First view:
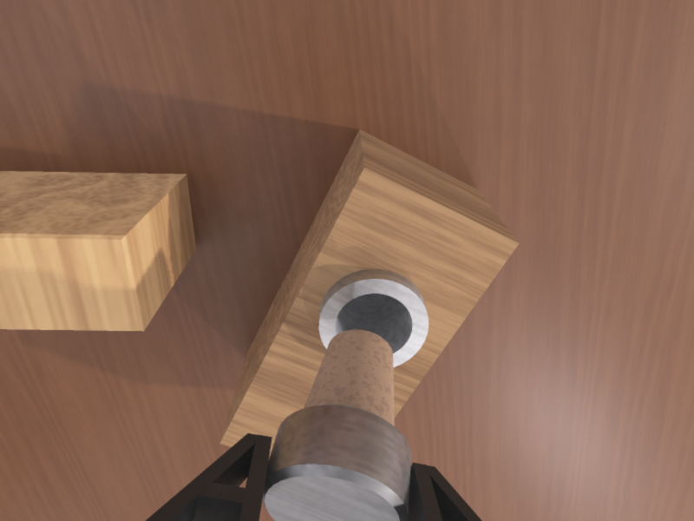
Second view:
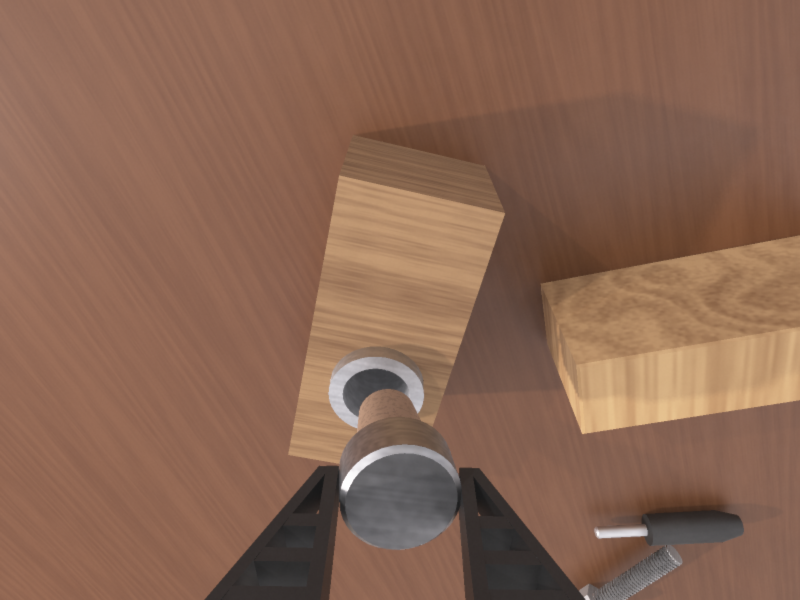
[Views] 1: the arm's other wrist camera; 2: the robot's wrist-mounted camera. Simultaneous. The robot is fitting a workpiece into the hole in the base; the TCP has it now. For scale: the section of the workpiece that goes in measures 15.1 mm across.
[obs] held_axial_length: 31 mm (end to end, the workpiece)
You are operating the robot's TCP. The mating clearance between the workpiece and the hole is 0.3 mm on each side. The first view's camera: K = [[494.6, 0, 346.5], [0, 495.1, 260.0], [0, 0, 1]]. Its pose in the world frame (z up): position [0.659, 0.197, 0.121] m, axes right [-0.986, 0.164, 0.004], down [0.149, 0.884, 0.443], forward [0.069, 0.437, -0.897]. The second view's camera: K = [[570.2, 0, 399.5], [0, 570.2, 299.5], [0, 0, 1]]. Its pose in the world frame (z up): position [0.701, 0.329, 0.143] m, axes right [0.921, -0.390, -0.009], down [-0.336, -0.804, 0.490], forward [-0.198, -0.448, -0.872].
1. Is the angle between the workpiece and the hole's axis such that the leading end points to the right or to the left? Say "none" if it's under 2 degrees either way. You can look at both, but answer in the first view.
Right
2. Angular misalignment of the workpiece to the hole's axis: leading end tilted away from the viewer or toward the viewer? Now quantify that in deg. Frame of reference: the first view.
Toward, 9.4 degrees
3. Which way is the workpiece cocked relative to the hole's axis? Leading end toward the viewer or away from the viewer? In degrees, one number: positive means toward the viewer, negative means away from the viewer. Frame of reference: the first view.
+9.4
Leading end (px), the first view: (360, 353)
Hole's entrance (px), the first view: (373, 327)
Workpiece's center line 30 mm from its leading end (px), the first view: (331, 510)
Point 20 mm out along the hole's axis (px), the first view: (380, 394)
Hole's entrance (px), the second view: (376, 395)
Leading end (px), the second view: (387, 414)
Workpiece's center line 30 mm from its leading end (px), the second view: (401, 500)
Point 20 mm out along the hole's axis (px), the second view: (371, 458)
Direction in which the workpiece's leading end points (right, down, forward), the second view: [-0.10, -0.30, 0.95]
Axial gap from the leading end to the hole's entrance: 8.0 mm
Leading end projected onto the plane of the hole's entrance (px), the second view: (387, 391)
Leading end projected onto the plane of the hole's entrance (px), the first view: (359, 329)
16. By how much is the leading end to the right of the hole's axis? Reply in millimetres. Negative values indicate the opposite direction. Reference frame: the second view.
+2.7
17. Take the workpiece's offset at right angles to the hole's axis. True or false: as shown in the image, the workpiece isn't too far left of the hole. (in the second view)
True
